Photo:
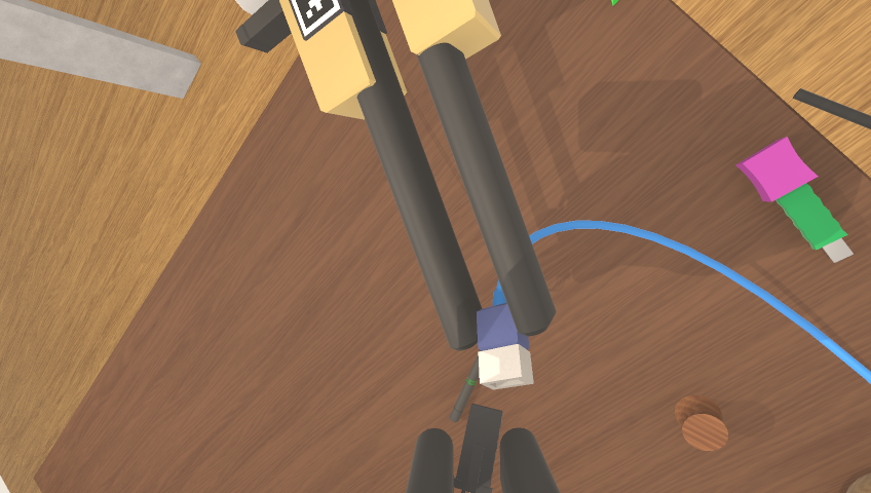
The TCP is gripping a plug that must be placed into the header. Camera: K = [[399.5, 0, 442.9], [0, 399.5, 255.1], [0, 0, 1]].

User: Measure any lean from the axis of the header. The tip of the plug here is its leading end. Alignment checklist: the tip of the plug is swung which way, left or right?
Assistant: right
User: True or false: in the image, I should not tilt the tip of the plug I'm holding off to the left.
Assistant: False
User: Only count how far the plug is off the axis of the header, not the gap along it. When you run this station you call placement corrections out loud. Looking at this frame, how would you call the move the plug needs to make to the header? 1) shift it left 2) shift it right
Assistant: 2
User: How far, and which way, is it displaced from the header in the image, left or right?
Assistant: 6.0 mm left
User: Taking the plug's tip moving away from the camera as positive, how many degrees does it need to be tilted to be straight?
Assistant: 7°
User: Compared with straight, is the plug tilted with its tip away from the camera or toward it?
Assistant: It's tilted with its tip toward the camera.
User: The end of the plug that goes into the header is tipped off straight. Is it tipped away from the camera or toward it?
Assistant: toward
